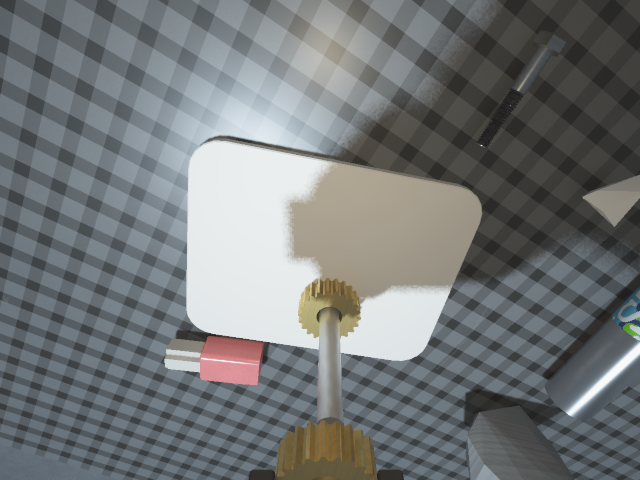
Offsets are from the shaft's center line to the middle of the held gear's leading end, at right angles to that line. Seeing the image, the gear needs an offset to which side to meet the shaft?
The right
